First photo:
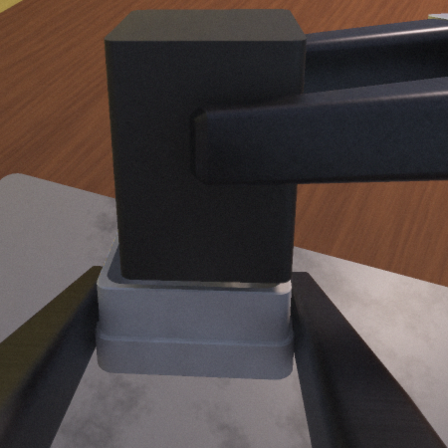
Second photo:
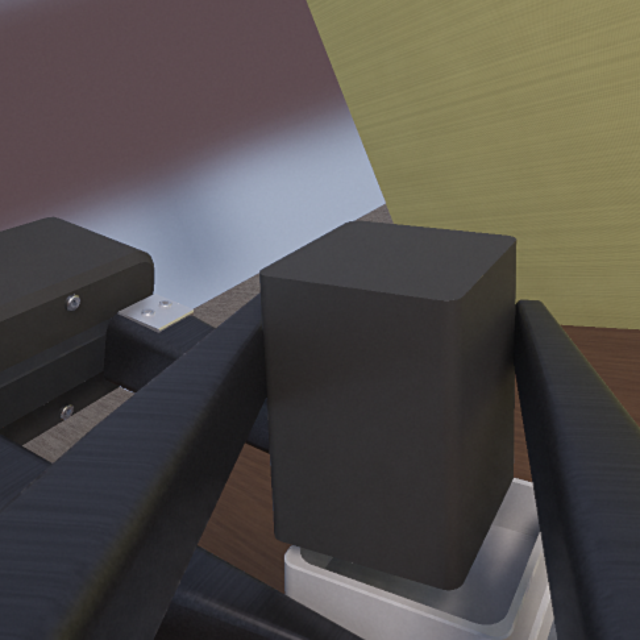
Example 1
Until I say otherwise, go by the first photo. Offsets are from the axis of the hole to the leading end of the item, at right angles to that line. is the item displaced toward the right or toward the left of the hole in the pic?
toward the right

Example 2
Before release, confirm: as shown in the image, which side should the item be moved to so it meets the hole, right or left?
Left

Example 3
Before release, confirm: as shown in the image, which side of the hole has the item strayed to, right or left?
Right

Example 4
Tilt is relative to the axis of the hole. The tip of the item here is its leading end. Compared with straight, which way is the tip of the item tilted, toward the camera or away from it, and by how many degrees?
Away from the camera, 2.3°

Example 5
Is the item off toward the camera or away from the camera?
toward the camera

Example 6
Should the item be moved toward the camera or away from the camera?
away from the camera

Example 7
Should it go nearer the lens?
No

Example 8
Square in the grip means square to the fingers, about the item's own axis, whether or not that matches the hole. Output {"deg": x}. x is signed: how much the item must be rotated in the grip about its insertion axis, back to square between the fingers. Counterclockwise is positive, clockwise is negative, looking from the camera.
{"deg": 19.4}

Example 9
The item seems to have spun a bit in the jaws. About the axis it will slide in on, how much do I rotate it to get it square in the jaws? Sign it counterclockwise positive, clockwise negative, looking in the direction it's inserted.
19.4°
